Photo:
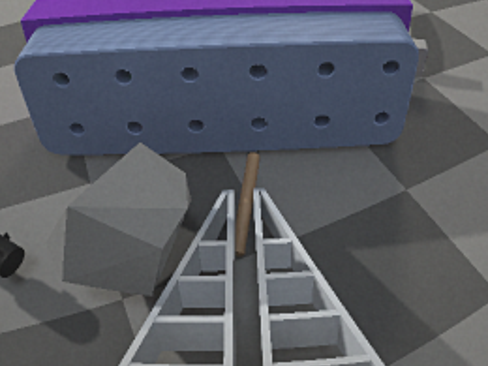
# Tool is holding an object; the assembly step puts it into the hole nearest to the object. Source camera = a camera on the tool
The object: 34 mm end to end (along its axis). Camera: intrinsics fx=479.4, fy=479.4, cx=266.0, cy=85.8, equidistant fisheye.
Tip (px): [253, 156]
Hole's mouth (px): [259, 124]
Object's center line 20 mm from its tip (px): [244, 211]
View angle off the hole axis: 41 deg
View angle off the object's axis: 62 deg
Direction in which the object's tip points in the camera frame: [0.13, -0.79, 0.60]
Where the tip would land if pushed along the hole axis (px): [252, 125]
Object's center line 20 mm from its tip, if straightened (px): [256, 202]

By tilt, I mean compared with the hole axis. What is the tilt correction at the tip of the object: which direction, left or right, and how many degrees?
Left, 11°

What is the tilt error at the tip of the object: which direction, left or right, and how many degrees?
Right, 11°

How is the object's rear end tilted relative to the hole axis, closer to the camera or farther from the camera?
Farther

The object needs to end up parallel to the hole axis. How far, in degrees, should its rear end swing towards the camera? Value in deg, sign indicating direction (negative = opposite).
+16
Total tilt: 20 deg
